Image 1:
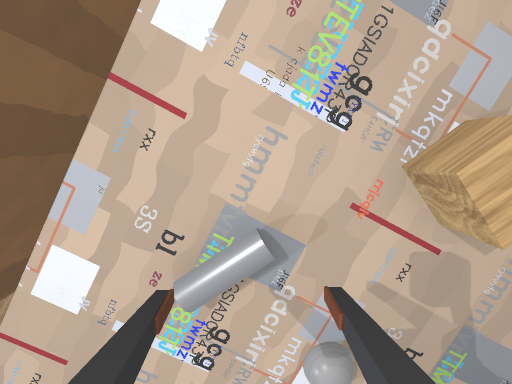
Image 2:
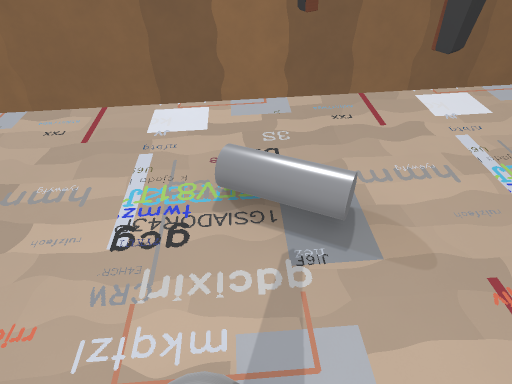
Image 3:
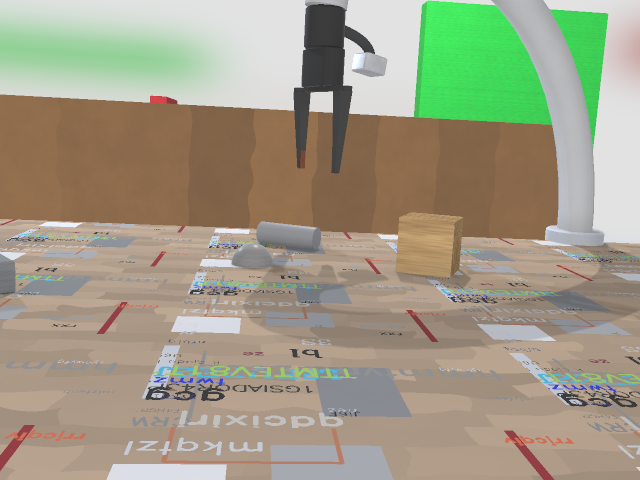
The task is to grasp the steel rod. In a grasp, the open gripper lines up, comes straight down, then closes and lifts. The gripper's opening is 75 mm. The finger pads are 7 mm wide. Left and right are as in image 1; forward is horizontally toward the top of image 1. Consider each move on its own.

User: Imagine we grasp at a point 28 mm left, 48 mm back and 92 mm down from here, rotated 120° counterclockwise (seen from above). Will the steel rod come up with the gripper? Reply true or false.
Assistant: true

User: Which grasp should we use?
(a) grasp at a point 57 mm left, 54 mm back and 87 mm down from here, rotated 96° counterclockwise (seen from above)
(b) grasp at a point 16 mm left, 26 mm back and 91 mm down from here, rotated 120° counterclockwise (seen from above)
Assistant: (b)

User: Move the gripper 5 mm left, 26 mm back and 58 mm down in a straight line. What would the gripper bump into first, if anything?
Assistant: Nothing
